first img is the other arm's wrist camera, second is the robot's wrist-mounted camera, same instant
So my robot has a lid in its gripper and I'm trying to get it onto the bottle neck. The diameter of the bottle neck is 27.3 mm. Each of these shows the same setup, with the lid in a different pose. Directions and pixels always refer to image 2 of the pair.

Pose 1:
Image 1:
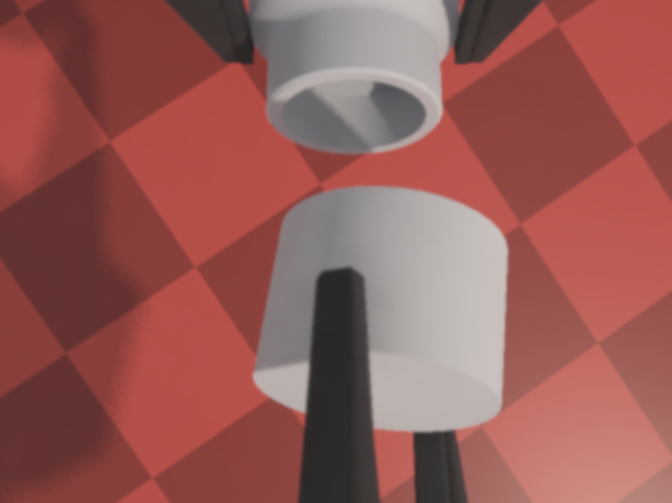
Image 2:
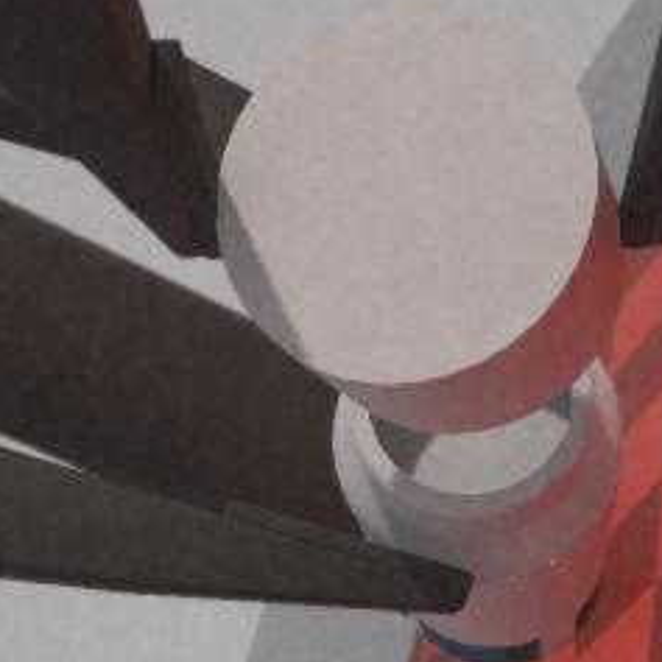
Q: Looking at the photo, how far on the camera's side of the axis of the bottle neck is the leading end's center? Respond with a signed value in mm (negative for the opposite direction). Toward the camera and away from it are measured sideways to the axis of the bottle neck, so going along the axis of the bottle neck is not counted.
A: -5.8
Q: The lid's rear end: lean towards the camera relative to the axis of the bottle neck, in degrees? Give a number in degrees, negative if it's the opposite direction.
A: 3
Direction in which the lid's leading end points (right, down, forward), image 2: [0.25, 0.13, 0.96]
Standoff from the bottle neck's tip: 21.5 mm

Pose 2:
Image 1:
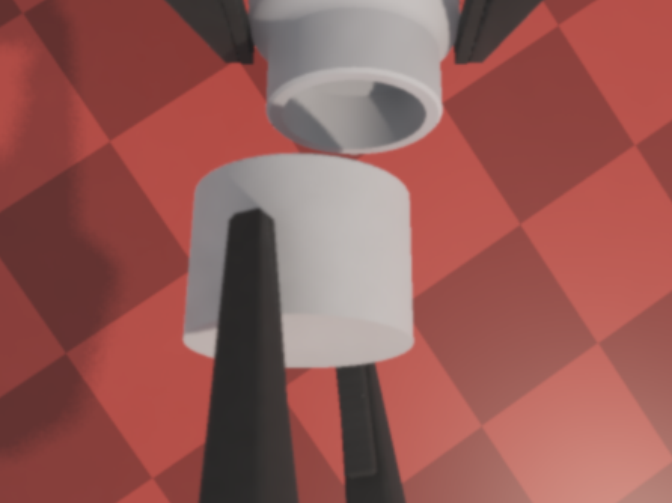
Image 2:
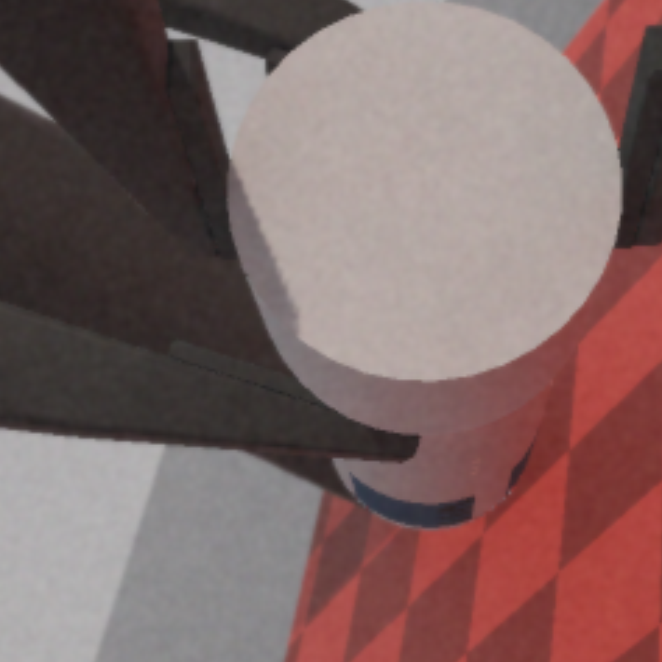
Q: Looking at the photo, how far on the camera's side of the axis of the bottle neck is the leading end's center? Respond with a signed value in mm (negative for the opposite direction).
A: 8.1
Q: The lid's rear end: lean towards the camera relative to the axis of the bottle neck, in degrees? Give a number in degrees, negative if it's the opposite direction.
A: 0
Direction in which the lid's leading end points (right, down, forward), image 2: [0.03, 0.14, 0.99]
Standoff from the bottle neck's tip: 12.8 mm

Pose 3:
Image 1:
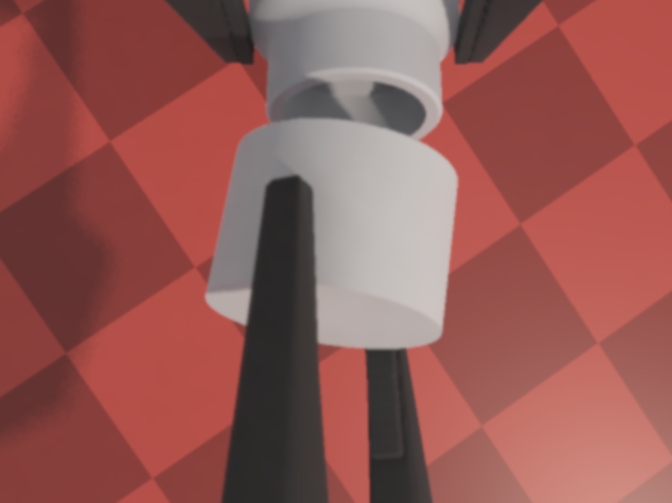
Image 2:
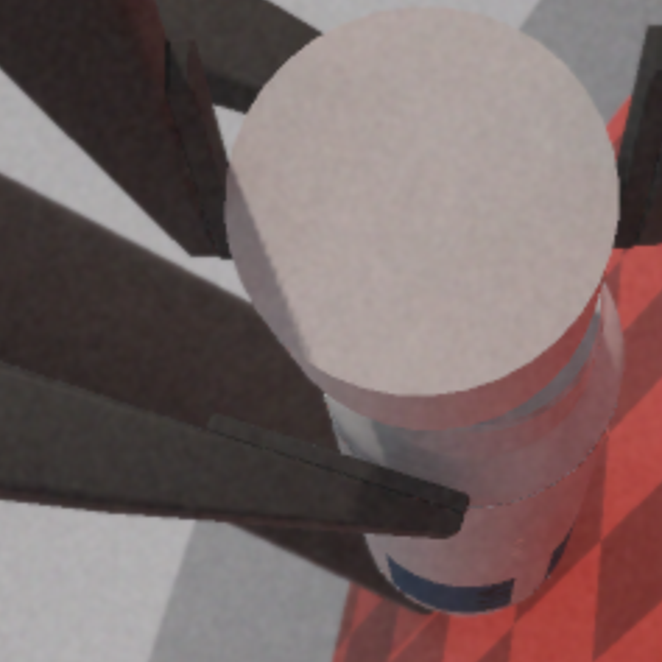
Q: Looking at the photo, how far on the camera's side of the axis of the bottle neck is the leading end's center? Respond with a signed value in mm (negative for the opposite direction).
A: -0.1
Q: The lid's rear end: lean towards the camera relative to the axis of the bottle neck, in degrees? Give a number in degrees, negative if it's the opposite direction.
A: 8
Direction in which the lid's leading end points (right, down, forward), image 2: [0.07, 0.06, 1.00]
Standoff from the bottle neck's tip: 10.9 mm

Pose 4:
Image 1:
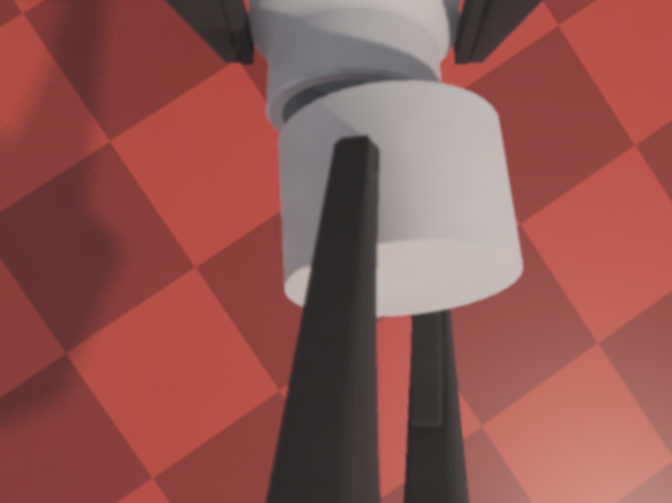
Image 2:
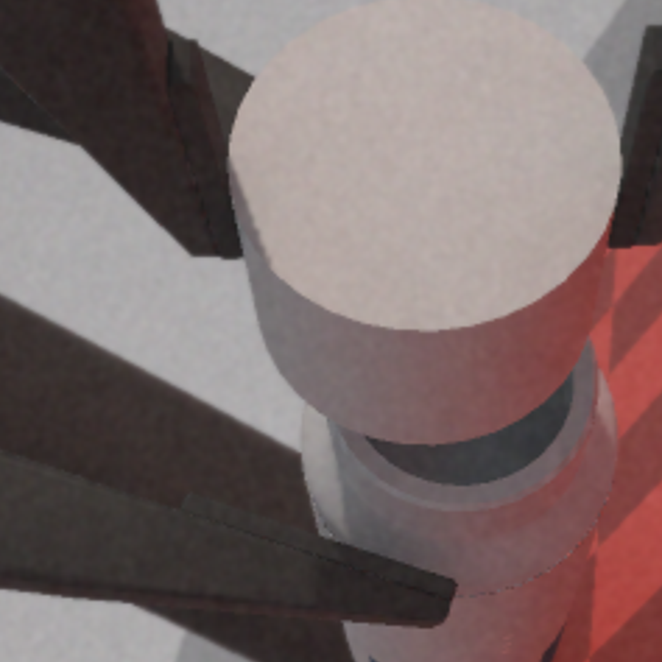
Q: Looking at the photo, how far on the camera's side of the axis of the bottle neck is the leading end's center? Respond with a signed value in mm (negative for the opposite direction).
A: -6.3
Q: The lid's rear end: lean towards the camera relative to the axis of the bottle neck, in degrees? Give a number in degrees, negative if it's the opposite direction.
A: -4
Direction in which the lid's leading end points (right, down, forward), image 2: [0.02, 0.36, 0.93]
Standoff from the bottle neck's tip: 6.2 mm

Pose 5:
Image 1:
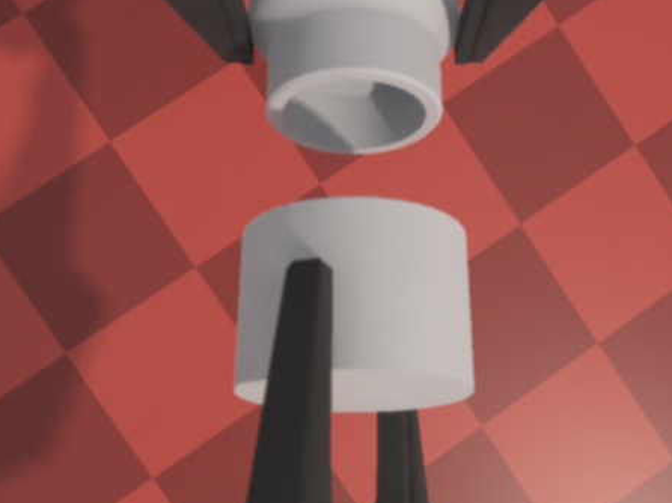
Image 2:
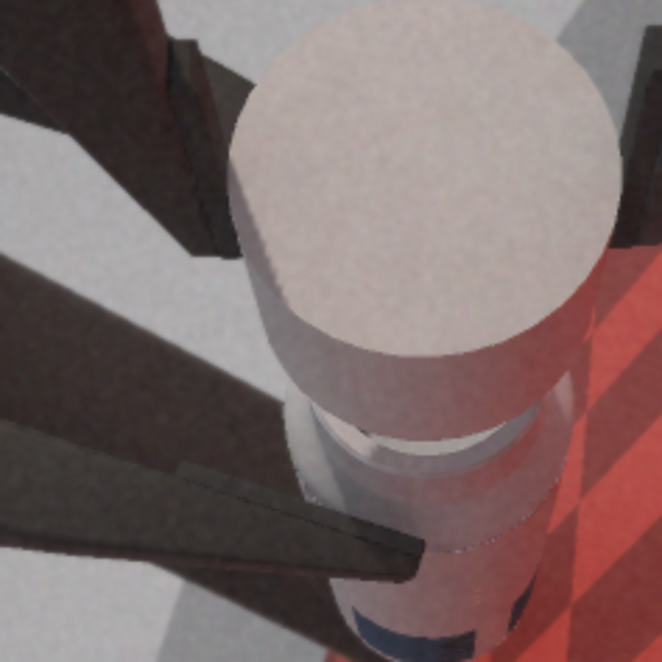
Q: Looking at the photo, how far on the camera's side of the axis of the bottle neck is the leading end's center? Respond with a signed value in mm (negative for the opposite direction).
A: 0.0
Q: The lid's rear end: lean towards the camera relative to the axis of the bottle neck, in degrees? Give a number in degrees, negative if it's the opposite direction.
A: 0
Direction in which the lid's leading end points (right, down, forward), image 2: [0.03, 0.25, 0.97]
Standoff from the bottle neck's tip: 20.1 mm
